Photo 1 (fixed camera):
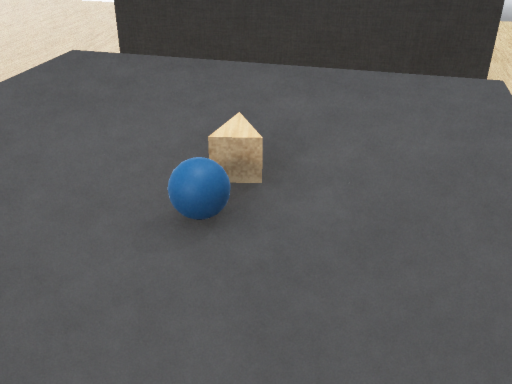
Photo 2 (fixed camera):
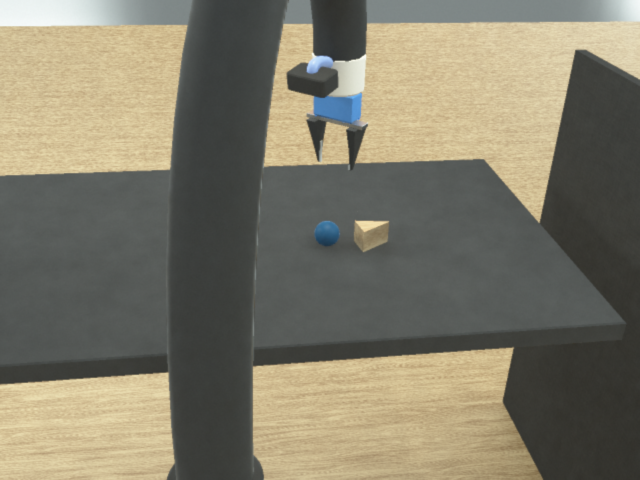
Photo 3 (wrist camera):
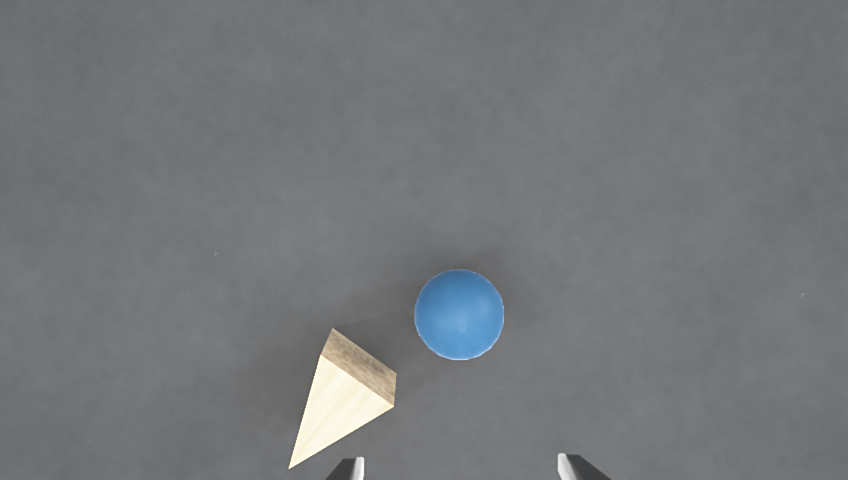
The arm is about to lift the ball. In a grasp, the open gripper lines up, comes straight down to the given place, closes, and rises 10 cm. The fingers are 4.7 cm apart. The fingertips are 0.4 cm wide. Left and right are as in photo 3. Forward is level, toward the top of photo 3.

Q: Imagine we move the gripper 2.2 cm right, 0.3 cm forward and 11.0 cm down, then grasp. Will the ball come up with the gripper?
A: No

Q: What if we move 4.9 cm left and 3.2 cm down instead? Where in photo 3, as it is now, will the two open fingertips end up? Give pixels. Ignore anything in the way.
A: [205, 407] and [366, 404]
